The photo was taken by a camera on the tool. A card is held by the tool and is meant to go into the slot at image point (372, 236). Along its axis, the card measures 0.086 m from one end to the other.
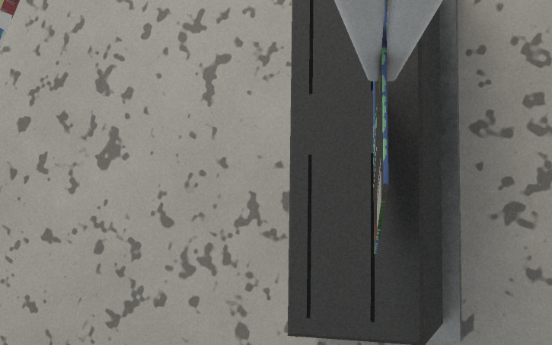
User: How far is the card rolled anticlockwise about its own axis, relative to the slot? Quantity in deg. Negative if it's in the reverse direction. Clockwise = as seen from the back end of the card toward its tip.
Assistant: 2
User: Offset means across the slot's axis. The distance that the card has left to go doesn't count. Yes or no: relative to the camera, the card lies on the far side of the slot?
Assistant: No
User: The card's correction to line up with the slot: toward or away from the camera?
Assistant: Away
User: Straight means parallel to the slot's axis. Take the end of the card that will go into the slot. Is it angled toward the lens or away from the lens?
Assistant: Away from the lens
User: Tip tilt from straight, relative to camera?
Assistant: 17° away from the camera.
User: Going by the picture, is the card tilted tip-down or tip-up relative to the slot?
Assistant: tip-down
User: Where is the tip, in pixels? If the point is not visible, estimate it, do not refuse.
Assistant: (374, 168)
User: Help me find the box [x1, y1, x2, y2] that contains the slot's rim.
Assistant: [370, 156, 374, 319]
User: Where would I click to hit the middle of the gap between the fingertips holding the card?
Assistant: (381, 72)
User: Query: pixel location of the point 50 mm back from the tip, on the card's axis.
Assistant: (378, 111)
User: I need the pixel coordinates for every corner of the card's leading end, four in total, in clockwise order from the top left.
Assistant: (372, 94), (375, 94), (376, 249), (373, 249)
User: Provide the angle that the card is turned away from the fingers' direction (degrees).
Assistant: 0°
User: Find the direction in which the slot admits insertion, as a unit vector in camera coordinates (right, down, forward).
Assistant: [0.29, 0.09, 0.95]
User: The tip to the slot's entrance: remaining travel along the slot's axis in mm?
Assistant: 6.0 mm
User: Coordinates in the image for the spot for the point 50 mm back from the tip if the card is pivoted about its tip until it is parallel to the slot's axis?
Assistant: (317, 158)
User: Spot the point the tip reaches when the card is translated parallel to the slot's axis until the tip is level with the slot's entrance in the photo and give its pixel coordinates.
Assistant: (379, 169)
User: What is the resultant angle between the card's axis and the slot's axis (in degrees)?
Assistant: 21°
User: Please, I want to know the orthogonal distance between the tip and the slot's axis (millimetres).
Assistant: 21.9 mm
